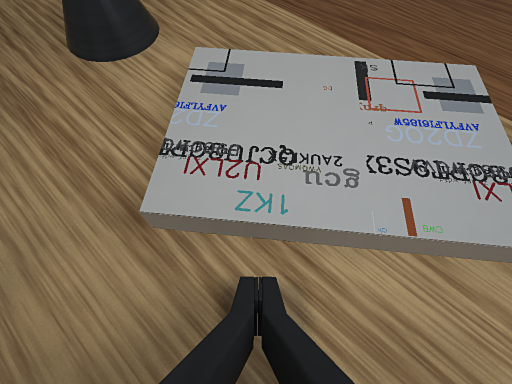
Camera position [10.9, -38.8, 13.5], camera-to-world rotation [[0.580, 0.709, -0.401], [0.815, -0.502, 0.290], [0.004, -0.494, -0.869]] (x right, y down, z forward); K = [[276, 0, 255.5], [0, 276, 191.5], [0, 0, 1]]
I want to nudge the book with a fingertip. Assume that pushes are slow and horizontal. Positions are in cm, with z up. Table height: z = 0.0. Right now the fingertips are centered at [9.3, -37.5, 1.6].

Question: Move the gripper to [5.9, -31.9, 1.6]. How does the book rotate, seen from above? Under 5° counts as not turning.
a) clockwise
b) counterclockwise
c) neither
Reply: c

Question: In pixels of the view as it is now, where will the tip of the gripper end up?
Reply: [307, 172]
